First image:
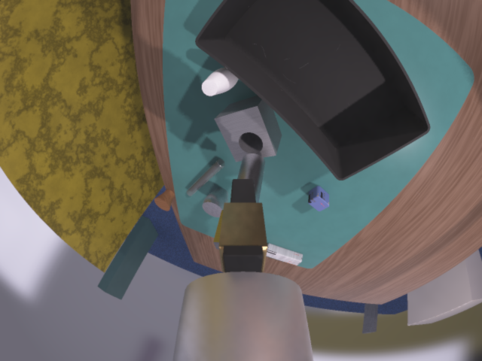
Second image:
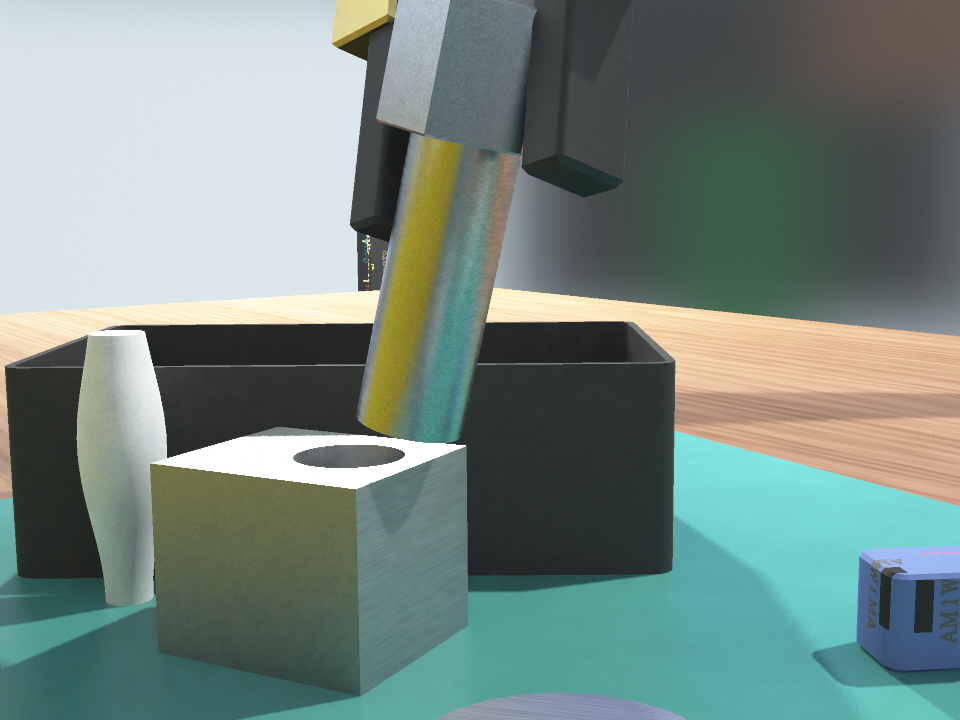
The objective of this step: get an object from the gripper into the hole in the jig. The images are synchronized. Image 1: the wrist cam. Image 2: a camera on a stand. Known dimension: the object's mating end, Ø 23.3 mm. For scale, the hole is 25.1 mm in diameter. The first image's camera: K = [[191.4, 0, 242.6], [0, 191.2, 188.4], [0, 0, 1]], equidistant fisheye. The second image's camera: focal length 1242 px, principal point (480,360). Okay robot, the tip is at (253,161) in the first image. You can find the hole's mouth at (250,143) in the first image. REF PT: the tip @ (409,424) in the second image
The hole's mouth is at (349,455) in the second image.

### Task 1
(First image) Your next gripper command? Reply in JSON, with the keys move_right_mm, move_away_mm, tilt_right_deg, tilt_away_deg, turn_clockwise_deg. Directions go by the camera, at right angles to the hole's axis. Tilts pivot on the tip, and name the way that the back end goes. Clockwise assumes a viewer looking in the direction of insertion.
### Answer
{"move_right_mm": -10.5, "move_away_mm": -12.1, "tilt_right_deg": -10, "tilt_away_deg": -9, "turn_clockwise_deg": 0}
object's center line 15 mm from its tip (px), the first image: (251,173)
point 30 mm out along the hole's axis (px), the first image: (241,161)
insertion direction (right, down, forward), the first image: [0.30, -0.69, 0.66]
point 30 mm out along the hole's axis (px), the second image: (346,322)
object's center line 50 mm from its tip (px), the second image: (455,197)
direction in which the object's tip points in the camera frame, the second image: [-0.20, 0.95, 0.23]
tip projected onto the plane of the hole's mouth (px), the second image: (409,462)
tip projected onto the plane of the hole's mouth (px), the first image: (255,156)
